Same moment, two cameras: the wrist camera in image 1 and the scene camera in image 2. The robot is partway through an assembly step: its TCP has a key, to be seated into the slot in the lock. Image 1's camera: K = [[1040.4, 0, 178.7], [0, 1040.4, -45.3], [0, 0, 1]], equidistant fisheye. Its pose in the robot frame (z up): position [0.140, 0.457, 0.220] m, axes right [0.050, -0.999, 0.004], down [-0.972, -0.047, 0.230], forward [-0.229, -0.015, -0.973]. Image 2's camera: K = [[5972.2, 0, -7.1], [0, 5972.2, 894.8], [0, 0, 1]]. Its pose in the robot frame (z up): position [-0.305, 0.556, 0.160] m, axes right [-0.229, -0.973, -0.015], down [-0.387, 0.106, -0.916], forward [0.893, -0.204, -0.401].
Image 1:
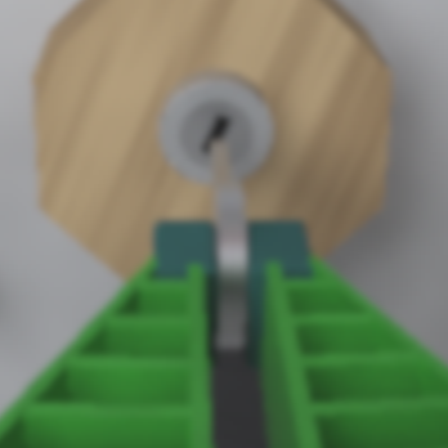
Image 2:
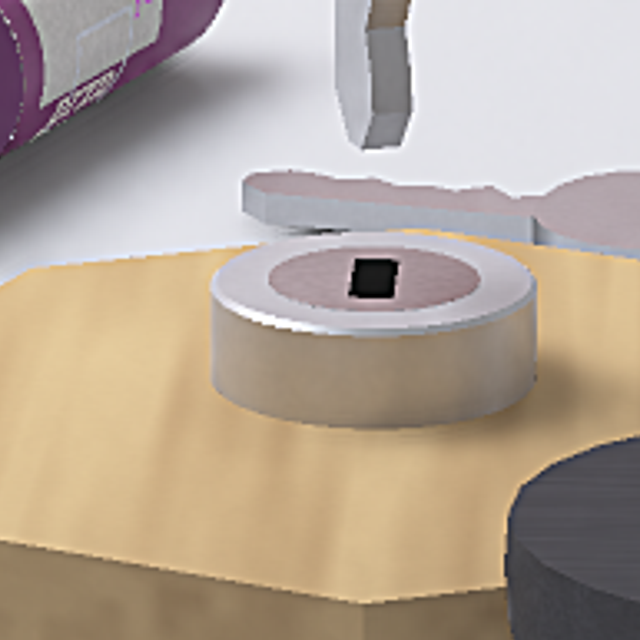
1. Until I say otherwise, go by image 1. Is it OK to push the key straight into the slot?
Not yet. Roll the key 22.4° clockwise, as seen from its back end. Then slide it straight in.
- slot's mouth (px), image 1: (216,135)
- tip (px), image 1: (218,155)
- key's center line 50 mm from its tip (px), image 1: (231,302)
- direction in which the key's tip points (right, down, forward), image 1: [0.00, -0.23, 0.97]
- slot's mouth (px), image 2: (373,279)
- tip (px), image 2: (374,143)
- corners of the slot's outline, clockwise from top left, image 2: (354,259), (399,260), (393,299), (347,298)
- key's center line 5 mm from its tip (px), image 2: (375,70)
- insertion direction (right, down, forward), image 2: [0.02, 0.92, 0.40]
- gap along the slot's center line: 0.009 m
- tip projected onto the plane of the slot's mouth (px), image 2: (373,279)
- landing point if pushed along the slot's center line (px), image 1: (216,135)
